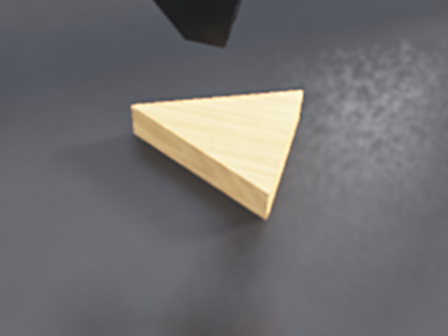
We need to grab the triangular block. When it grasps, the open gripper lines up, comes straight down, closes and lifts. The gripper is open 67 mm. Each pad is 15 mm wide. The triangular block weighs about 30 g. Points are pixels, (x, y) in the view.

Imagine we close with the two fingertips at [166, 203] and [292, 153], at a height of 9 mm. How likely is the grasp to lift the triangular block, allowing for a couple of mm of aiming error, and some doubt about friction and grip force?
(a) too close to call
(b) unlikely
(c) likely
a
